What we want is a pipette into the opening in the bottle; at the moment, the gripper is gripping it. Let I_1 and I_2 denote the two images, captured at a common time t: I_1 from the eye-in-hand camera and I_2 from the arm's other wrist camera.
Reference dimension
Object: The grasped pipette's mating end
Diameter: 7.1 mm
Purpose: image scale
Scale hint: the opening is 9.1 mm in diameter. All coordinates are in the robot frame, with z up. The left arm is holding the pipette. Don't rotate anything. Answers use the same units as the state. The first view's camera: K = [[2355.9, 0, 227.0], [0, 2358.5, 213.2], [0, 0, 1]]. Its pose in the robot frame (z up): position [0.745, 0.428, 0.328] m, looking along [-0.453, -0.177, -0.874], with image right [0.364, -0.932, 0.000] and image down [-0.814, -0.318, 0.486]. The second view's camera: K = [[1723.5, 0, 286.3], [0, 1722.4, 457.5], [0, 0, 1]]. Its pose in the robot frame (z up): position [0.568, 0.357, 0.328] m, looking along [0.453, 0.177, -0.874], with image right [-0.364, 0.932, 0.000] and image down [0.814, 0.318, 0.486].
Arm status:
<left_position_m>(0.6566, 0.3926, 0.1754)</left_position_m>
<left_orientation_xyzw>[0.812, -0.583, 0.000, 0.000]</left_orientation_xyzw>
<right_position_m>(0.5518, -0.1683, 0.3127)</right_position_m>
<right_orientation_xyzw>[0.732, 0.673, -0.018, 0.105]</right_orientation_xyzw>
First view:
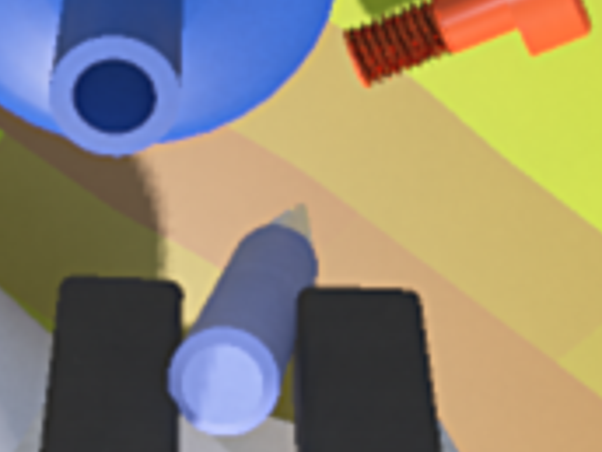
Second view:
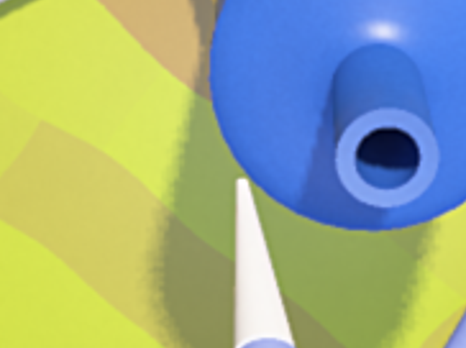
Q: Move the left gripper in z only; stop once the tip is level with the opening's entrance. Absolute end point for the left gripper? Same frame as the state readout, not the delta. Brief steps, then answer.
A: Now at (0.6566, 0.3926, 0.1754)
Move by (0.0000, 0.0000, -0.0189)
x: 0.6566 + 0.0000 = 0.6566
y: 0.3926 + 0.0000 = 0.3926
z: 0.1754 - 0.0189 = 0.1565
Answer: (0.6566, 0.3926, 0.1565)
